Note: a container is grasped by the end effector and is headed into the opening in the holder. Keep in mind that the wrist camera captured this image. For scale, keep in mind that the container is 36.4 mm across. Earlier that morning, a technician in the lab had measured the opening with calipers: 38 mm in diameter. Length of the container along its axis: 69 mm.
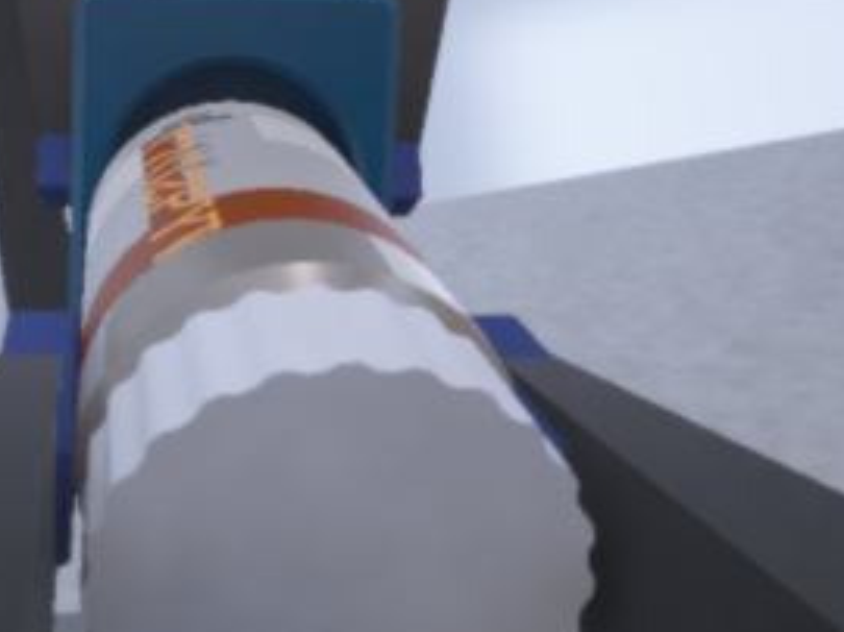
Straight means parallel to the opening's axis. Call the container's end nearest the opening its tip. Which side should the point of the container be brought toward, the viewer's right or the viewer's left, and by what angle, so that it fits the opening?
The viewer's right, 4°
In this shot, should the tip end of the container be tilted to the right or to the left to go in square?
It should be tilted to the right.
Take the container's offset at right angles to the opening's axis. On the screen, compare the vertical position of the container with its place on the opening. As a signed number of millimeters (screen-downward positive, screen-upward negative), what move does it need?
-3.6 mm
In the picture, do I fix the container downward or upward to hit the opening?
Fix it upward in the picture.
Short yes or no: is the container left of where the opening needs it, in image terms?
Yes
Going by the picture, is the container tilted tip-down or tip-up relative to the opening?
tip-up
